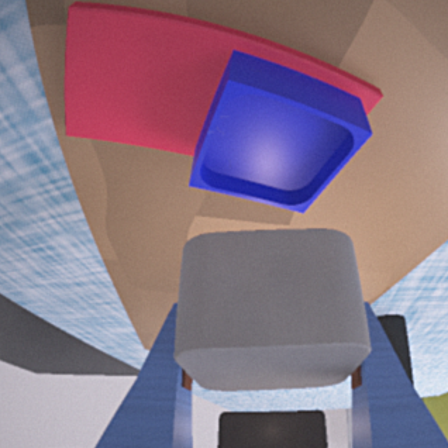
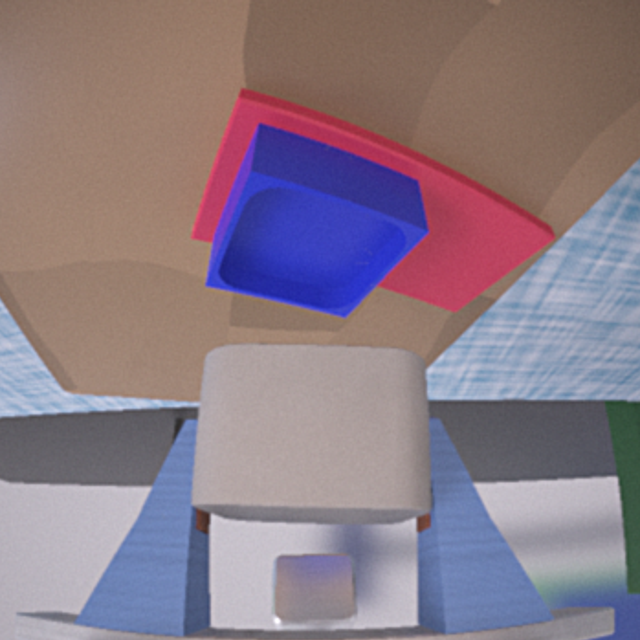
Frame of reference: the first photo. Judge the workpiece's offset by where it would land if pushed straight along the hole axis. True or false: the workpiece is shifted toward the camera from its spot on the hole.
False
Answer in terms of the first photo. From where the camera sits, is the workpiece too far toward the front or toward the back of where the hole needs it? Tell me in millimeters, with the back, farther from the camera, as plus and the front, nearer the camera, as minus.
+5.8 mm
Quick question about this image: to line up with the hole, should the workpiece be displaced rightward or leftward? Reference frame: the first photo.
It should be displaced rightward.
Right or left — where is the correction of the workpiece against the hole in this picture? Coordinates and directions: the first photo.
Right
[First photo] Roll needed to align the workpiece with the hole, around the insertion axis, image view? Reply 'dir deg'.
cw 23
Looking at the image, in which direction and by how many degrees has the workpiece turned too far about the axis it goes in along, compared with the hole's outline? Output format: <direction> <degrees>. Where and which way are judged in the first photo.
counterclockwise 23
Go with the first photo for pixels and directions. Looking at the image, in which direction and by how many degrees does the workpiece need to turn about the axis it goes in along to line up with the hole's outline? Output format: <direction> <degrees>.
clockwise 23
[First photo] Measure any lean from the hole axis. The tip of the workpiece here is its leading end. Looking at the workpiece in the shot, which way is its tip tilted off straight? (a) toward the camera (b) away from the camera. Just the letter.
b
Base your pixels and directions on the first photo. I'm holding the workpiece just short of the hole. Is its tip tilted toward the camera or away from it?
Away from the camera.
